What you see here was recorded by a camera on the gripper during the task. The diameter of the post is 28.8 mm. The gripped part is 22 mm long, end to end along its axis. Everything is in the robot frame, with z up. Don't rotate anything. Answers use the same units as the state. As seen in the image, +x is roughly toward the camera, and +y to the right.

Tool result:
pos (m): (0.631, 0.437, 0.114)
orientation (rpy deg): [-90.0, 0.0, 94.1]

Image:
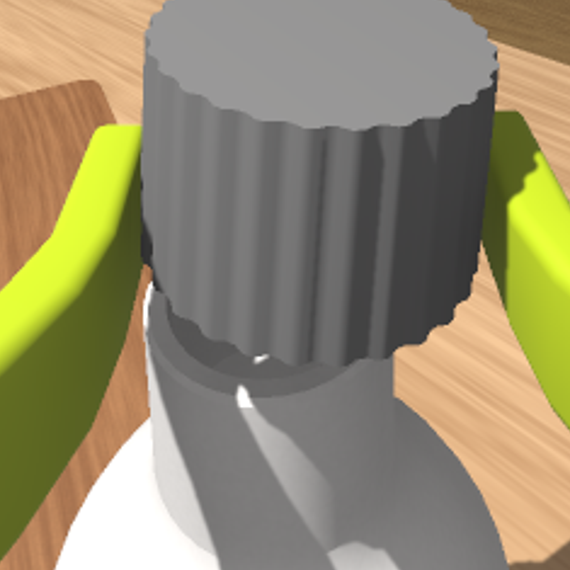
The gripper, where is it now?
(0.631, 0.437, 0.114)

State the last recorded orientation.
[-90.0, 0.0, 94.1]

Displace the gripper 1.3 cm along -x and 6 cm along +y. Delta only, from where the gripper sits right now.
(-0.013, 0.060, 0.000)

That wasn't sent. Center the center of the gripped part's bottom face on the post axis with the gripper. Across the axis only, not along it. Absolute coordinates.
(0.626, 0.432, 0.114)
